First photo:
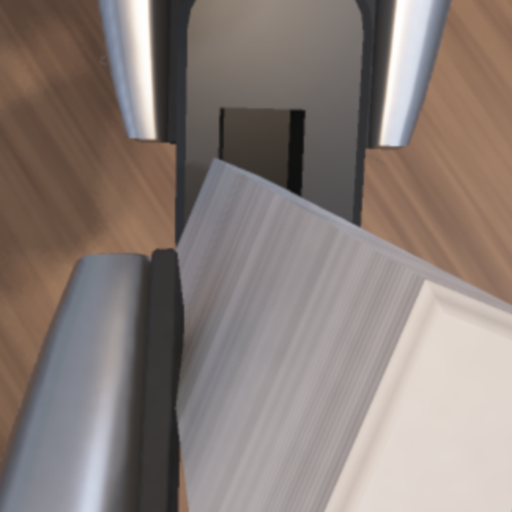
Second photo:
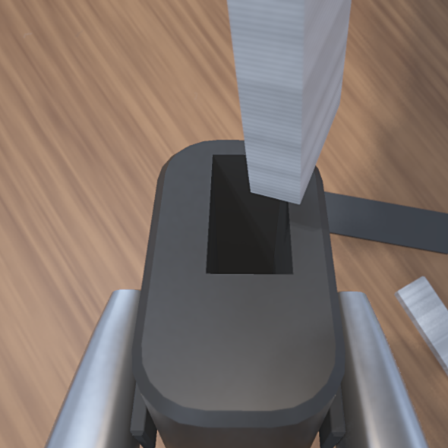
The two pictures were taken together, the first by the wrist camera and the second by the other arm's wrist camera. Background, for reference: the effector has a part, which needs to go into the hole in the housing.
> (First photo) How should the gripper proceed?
Swing the part's rear end 6 degrees left and 6 degrees down in the image, pivoting on its leading end. Turn it 21 degrees counterclockwise, as seen from its rear end. Shift the part 6 mm right and 3 mm up in the image. Then slide it straight in.
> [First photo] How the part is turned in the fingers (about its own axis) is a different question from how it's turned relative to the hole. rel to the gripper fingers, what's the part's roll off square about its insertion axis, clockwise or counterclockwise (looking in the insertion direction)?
clockwise
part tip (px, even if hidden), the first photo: (210, 231)
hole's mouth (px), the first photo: (259, 193)
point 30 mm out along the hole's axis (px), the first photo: (264, 255)
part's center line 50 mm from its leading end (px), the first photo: (265, 322)
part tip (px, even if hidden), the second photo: (297, 150)
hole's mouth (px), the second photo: (249, 208)
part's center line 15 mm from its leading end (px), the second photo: (298, 38)
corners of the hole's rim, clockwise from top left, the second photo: (212, 154), (285, 155), (293, 274), (205, 273)
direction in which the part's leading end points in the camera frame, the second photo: [0.09, 0.47, 0.88]
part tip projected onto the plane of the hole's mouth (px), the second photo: (291, 190)
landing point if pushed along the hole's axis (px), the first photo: (211, 219)
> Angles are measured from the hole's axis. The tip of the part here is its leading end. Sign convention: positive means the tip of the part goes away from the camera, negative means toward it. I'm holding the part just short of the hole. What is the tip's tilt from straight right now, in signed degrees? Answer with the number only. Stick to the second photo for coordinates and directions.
7
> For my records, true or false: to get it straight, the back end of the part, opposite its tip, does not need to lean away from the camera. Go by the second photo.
False
